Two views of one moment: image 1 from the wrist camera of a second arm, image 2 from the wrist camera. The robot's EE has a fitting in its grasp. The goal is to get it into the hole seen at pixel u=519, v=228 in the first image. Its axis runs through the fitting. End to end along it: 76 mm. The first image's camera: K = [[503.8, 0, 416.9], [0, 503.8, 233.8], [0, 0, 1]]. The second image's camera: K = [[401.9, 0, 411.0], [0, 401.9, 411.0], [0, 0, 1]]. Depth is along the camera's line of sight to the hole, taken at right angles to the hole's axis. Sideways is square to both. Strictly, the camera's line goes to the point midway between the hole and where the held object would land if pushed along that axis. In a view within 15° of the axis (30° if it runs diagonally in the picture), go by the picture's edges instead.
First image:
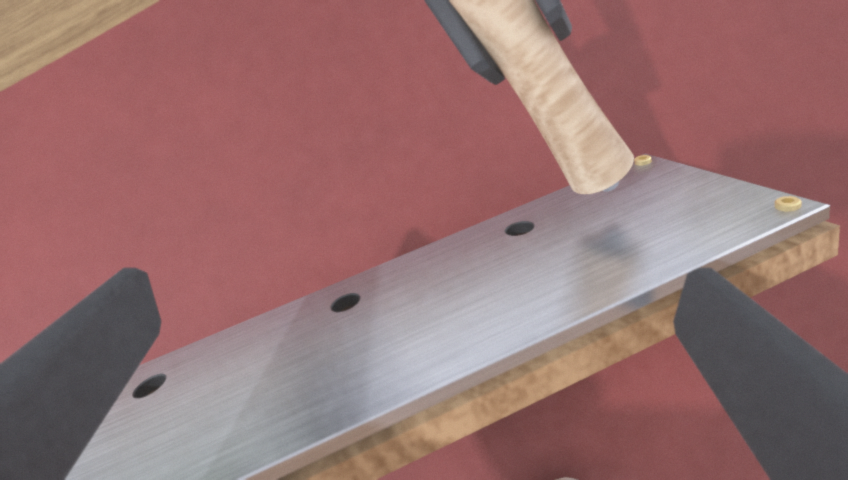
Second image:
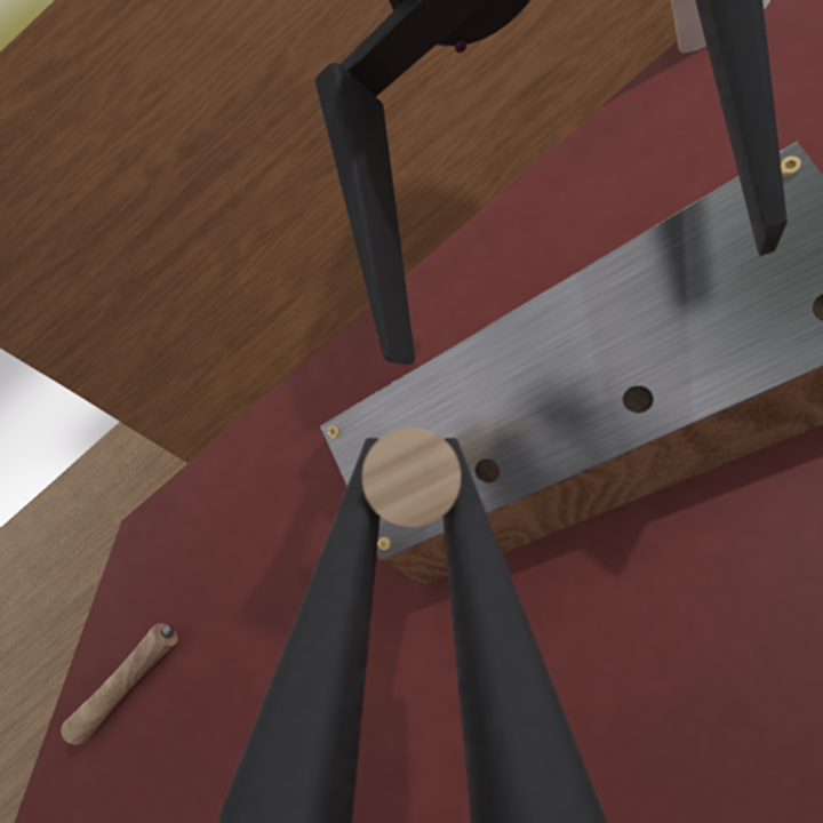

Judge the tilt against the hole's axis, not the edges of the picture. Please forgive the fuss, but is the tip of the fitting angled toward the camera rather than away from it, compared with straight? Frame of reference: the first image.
No
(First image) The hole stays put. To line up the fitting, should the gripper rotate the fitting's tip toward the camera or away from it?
Rotate the tip 9.1° toward the camera.
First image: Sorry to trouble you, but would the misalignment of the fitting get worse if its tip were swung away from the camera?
Yes
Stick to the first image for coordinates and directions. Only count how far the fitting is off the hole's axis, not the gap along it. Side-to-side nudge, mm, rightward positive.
-26.5 mm
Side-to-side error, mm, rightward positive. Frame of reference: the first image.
26.5 mm
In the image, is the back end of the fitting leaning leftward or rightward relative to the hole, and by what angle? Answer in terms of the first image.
Leftward, 19.7°
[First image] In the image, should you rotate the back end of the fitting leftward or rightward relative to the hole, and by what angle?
Rightward, 19.7°
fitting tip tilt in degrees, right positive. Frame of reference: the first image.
19.7
